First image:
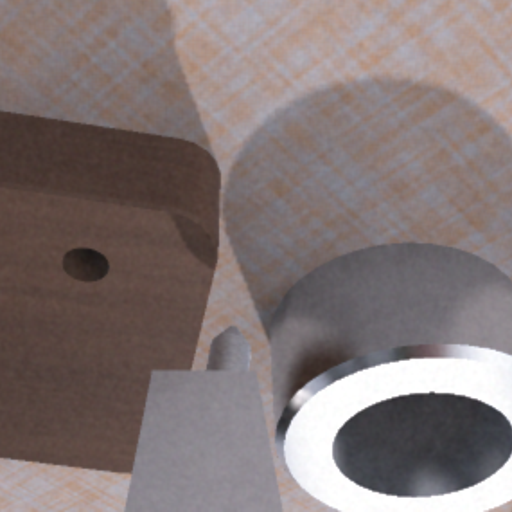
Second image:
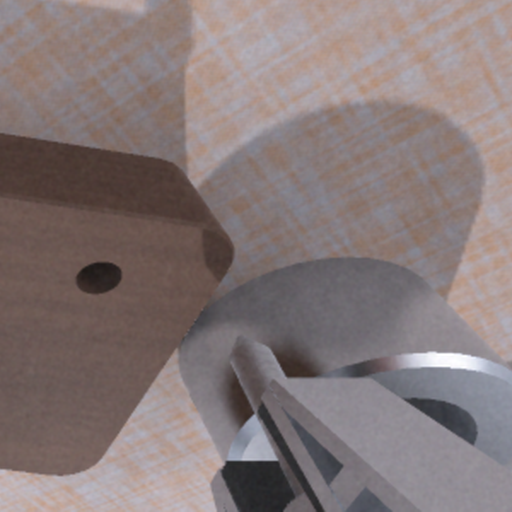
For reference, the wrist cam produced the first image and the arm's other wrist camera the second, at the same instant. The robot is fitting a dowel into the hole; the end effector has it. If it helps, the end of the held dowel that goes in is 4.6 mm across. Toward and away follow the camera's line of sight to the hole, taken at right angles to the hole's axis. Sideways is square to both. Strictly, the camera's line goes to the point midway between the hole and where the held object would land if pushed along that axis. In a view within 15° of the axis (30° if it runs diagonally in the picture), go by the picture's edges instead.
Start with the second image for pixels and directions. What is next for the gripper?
Swing the dowel's tail end 4° right and 6° away from the camera, pivoting on its tip. Move the dowel 12 mm left and 15 mm toward the camera. Then guide it straight in.
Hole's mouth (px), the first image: [85, 265]
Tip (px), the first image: [233, 329]
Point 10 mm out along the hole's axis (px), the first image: [68, 335]
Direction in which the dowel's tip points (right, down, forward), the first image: [0.14, -0.47, 0.87]
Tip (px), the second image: [241, 338]
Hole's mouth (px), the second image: [98, 278]
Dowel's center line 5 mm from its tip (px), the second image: [258, 372]
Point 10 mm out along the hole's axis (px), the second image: [127, 345]
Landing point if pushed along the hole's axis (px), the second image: [227, 315]
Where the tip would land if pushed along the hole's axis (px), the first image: [233, 304]
